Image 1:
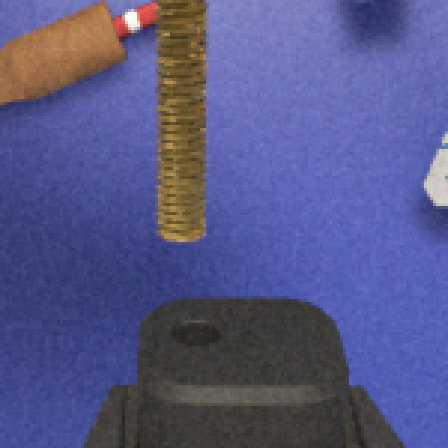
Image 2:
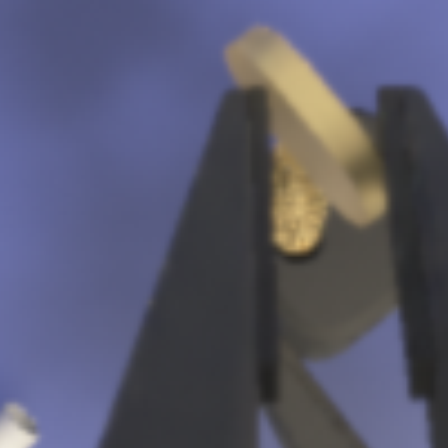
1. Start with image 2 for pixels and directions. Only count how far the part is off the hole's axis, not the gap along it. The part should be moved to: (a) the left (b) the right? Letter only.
b
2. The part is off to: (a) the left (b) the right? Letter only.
a
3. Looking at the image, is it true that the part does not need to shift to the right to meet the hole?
No
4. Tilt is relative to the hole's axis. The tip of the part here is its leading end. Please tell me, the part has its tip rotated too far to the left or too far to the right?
Too far to the right.
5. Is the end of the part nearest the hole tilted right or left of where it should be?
right
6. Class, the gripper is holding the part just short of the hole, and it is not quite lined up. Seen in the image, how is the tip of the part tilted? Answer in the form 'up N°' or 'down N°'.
down 3°
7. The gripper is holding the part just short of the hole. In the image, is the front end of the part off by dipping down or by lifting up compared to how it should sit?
down
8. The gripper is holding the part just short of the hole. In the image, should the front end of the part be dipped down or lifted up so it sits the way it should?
up
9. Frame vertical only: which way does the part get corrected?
Toward the top
